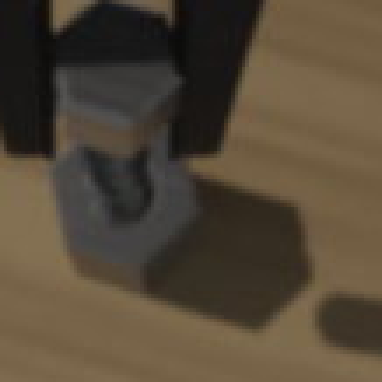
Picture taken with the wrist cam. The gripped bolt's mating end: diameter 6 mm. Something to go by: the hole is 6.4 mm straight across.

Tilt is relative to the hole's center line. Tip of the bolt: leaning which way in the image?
Left

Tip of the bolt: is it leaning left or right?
Left.

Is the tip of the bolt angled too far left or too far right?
Too far left

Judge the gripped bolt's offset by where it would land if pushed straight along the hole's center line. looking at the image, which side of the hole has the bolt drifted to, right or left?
left

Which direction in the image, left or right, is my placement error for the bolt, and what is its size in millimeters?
Left, 0.9 mm

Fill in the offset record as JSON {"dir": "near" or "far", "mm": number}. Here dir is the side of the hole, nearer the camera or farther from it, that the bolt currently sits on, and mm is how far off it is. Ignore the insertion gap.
{"dir": "near", "mm": 3.1}

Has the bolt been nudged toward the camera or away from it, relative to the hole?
Toward it

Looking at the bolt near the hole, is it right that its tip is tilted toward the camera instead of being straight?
Yes
